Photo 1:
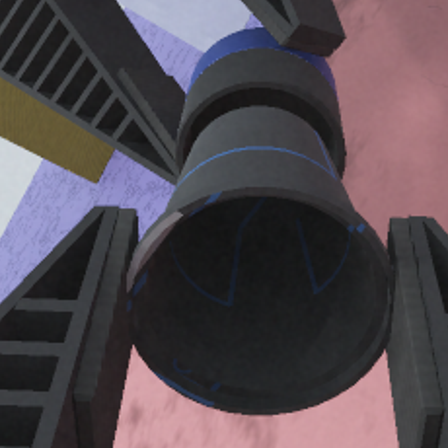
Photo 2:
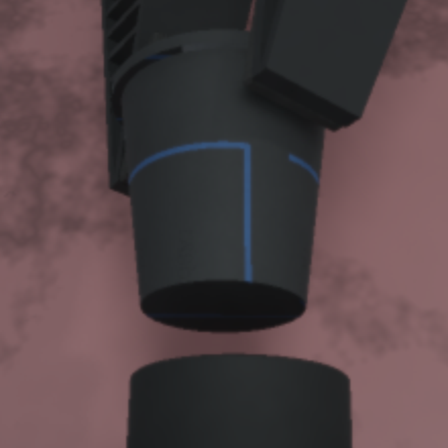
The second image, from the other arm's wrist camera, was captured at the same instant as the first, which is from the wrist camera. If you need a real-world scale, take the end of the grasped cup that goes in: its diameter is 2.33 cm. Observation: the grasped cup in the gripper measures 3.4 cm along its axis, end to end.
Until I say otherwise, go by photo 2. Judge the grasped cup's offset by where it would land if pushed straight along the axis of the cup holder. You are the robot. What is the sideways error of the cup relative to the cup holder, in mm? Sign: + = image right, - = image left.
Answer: -2 mm
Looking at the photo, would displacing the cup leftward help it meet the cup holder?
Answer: No
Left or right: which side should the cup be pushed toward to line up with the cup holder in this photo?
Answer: right
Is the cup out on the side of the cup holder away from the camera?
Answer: No
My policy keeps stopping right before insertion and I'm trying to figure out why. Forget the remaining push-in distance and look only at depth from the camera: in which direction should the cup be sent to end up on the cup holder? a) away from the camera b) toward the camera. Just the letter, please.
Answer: a
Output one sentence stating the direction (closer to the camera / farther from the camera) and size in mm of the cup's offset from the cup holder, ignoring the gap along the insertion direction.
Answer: The cup is 2 mm closer to the camera.
